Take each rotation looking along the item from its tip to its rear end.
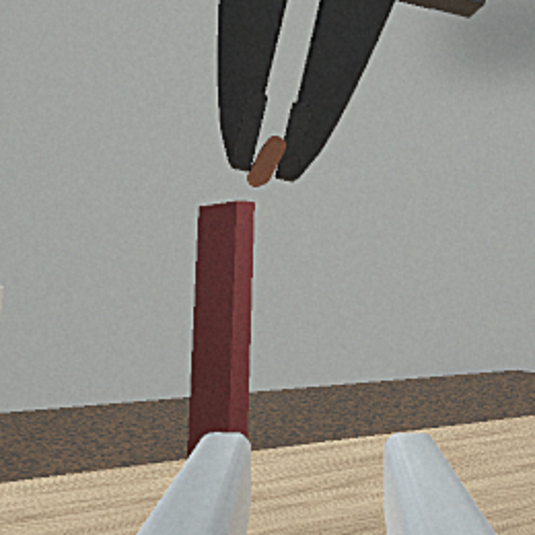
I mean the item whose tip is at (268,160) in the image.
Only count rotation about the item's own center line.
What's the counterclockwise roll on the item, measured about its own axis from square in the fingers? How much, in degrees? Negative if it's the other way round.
-13
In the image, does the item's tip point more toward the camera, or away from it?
toward
